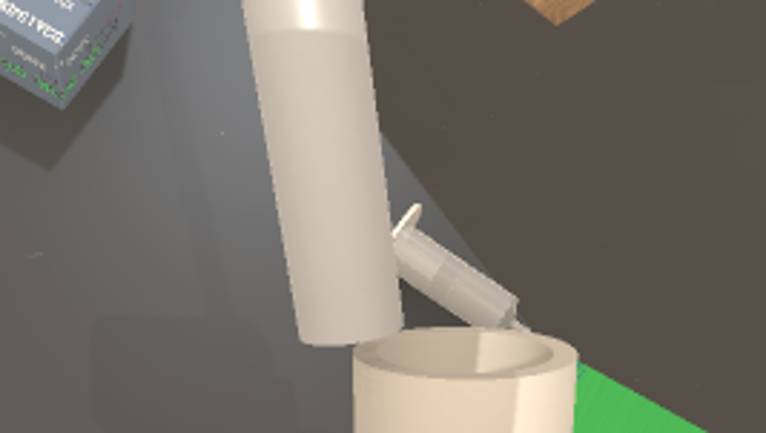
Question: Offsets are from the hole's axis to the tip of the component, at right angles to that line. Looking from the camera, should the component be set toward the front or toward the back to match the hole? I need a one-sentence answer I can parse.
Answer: It should be set toward the back.
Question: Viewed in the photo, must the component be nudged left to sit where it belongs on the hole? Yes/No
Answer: No
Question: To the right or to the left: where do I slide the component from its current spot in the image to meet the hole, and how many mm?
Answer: To the right, 7.4 mm
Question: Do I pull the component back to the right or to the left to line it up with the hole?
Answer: right
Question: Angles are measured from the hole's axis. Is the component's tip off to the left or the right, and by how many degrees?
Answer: The right, 7°
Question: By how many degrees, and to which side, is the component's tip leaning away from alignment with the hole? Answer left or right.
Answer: 7 degrees, right
